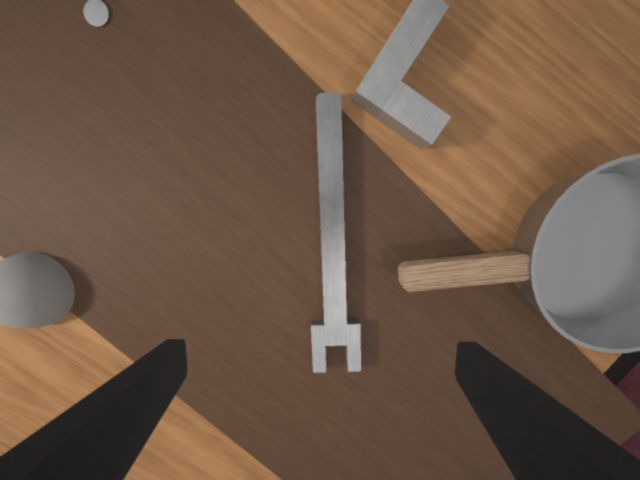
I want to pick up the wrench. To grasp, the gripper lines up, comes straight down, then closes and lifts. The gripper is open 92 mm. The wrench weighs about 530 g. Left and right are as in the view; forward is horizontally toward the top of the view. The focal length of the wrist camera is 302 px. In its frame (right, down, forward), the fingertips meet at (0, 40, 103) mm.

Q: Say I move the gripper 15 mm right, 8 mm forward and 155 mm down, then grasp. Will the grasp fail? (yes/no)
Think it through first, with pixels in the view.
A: Open fingertips: (285, 246) and (394, 247)
Their height above the table: 19 mm
Way in: clear.
Between the pads: nothing. They close 7 mm short of it.
Answer: yes

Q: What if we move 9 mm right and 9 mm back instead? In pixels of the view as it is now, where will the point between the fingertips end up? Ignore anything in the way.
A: (347, 380)

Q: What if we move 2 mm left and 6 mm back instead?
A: (315, 374)

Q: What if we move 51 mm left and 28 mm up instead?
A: (118, 416)

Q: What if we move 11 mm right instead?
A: (353, 357)
